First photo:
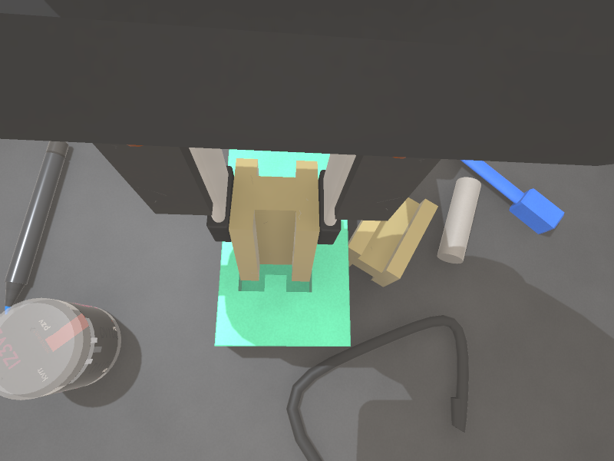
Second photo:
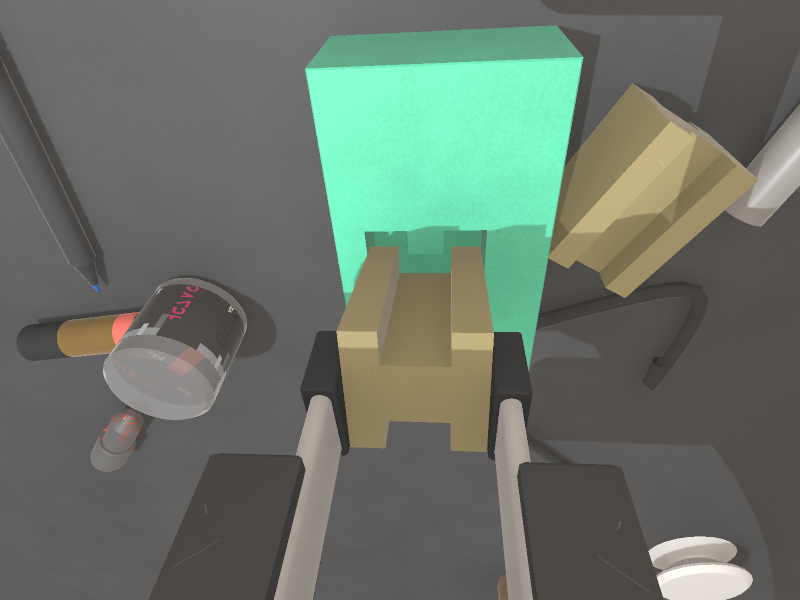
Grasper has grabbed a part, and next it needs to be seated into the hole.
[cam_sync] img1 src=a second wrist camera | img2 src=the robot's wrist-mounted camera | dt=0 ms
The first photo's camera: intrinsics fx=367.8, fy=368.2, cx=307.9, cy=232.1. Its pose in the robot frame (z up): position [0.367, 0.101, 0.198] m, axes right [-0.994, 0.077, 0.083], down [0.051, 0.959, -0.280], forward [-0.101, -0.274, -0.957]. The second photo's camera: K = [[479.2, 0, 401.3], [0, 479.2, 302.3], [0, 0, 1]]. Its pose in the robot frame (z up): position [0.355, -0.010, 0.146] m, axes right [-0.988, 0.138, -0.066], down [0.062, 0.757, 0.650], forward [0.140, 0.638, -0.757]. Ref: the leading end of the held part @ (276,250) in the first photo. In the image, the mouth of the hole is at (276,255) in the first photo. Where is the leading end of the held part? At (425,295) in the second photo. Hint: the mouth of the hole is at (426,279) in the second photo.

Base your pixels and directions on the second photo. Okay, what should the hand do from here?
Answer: Tilt the part's rear end 13° to the far side, pivoting on its tip. Then guide it straight in.
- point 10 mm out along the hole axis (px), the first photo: (276,250)
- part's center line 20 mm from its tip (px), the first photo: (276,225)
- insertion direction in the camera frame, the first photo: [-0.08, 0.28, 0.96]
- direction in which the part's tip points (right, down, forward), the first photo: [-0.07, 0.49, 0.87]
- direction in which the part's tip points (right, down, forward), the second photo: [0.09, -0.46, 0.88]
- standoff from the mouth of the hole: 7 mm
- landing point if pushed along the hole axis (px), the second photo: (426,277)
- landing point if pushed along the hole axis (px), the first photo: (276,254)
